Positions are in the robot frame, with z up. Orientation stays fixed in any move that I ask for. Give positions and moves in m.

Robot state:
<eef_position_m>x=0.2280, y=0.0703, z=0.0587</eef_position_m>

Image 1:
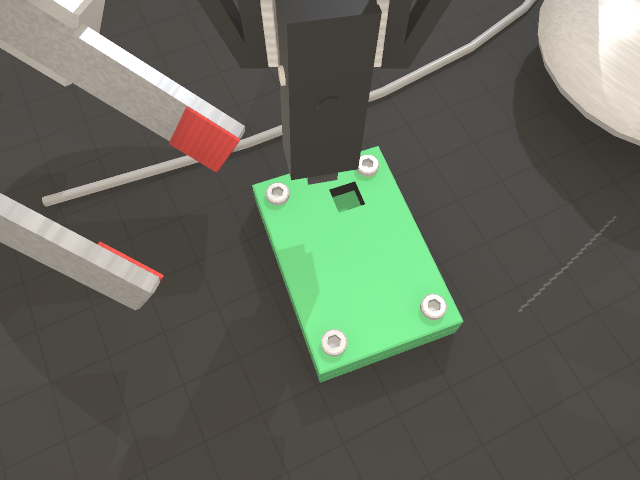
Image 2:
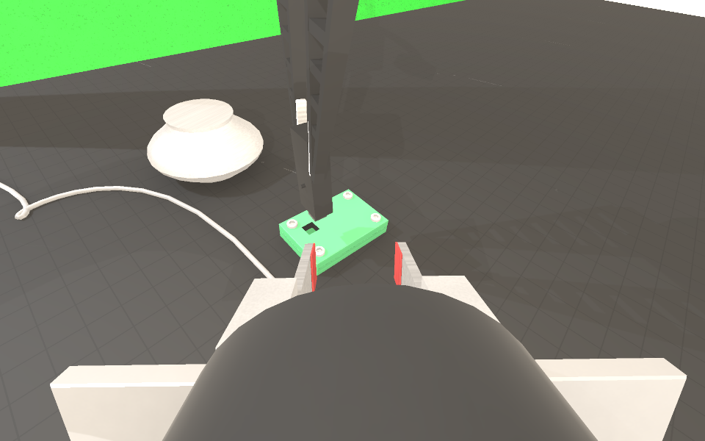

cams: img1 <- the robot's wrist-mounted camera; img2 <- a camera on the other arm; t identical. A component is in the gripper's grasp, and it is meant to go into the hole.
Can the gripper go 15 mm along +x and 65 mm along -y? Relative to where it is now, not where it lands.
x=0.0150, y=-0.0650, z=0.0000
